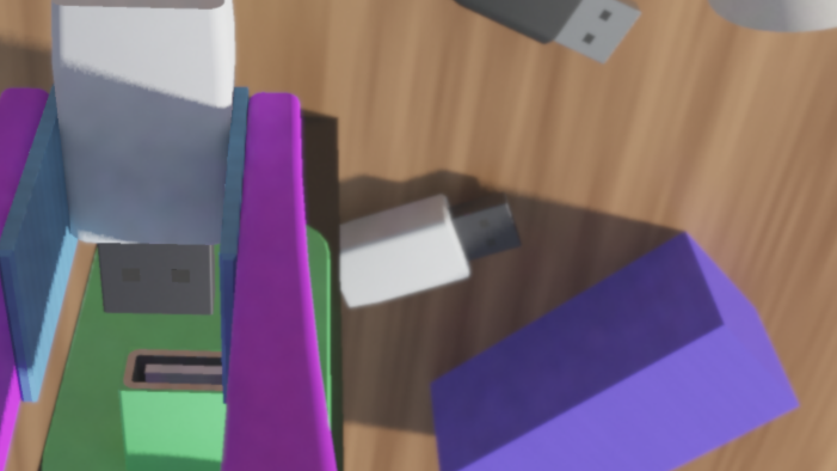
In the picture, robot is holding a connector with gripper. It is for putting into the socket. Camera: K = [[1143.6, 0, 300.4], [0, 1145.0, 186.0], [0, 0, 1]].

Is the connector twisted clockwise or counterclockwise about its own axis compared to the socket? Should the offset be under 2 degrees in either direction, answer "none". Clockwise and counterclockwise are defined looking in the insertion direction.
none
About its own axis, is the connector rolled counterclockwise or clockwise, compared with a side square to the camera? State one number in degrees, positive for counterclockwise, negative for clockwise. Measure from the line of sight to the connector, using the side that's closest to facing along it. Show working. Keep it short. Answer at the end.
Across its leading end, its midline runs from [106, 300] to [214, 303]
Square to the camera, that would run from [105, 305] to [214, 298]
So it's rolled about 8° clockwise
Answer: -8
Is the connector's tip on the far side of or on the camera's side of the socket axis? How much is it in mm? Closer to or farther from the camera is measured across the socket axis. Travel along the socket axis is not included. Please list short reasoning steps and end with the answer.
Leading end at [160, 301], socket at [183, 369]
Gap along the axis ≈ 15.8 mm
Pushed straight in, it lands at [166, 401]
Its miss has a component of 30.6 px towards the camera
Scale that way ≈ 5.97 px/mm
Offset = 30.6 / 5.97 = 5.1 mm
Answer: Camera's side, 5.1 mm
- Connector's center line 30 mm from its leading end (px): [146, 64]
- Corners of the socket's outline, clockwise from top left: [136, 354], [234, 357], [232, 385], [130, 382]
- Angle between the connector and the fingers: 90 degrees
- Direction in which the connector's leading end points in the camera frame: [-0.03, 0.82, 0.58]
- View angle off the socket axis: 45 degrees
